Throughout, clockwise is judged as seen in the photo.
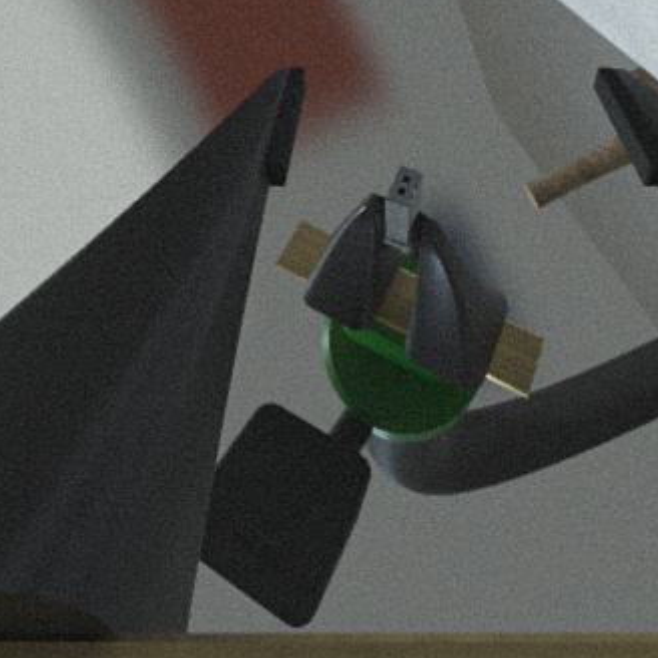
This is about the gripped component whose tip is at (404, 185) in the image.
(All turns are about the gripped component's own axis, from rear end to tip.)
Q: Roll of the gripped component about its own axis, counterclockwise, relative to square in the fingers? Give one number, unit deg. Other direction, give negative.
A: 4
